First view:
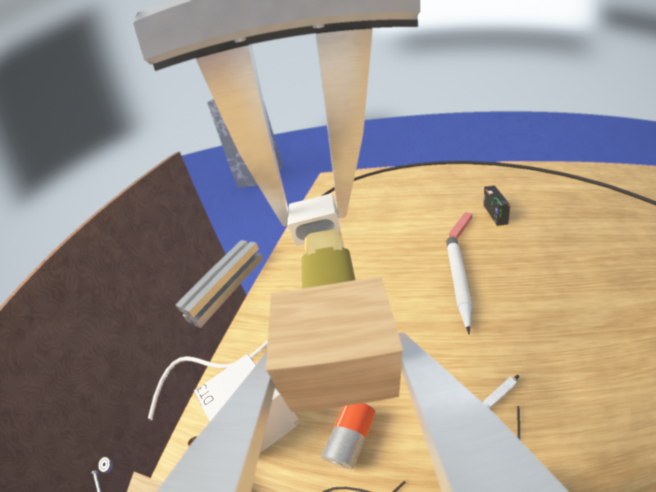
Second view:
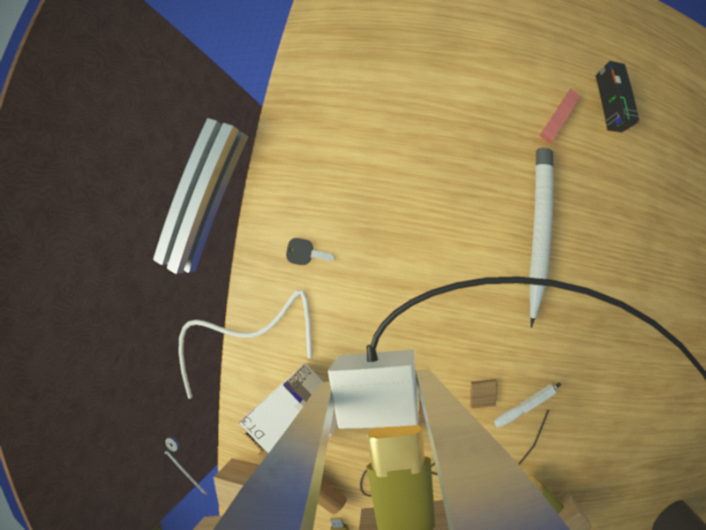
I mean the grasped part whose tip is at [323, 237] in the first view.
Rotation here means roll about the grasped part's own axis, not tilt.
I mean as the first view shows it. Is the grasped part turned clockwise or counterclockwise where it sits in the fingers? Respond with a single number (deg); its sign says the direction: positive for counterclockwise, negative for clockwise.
0
